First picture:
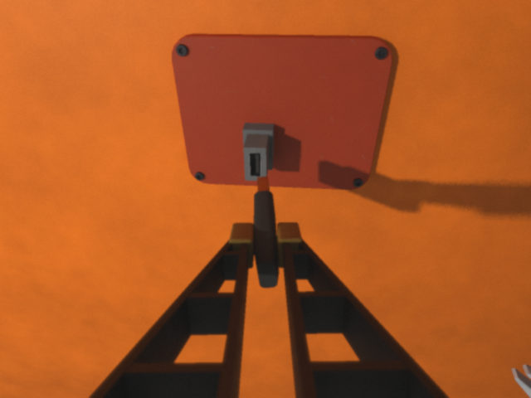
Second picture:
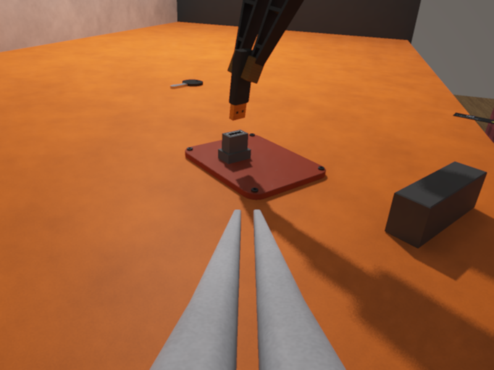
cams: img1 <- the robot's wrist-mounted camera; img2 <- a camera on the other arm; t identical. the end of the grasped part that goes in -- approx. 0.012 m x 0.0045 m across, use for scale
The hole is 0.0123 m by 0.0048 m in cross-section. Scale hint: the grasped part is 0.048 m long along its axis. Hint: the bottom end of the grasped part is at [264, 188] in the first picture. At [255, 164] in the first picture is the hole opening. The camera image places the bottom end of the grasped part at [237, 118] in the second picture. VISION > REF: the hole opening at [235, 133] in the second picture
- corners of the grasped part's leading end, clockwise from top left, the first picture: [257, 176], [268, 175], [270, 198], [260, 199]
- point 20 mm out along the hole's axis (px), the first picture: [249, 190]
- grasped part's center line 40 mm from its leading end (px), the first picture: [266, 256]
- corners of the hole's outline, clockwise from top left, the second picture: [226, 133], [239, 131], [243, 132], [230, 135]
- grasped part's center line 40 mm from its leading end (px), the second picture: [243, 62]
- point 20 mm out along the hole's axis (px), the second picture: [236, 107]
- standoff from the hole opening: 13.7 mm
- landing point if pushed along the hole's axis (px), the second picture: [236, 136]
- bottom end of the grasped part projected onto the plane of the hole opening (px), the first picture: [266, 170]
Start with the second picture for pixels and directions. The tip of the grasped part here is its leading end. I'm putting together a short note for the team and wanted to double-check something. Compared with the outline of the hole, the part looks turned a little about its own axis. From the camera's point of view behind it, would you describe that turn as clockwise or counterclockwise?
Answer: Counterclockwise
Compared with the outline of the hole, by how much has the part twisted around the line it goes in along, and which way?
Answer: Anticlockwise, 6°.
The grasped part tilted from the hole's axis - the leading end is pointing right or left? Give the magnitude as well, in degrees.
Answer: left, 4 deg
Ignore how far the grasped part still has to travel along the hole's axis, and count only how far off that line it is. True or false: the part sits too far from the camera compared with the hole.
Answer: False
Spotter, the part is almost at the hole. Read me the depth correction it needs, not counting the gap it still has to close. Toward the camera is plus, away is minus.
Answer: -5.9 mm
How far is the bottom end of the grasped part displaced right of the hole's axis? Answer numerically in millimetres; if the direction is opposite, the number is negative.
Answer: 0.9
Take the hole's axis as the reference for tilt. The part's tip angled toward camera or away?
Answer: away
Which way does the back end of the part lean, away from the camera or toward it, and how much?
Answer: Toward the camera, 5 degrees.
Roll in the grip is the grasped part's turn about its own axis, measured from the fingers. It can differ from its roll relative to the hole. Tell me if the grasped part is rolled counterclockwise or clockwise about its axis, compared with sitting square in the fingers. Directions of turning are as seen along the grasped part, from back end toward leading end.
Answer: counterclockwise
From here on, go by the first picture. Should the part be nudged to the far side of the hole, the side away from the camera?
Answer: No
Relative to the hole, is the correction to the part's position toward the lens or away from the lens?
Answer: Toward the lens
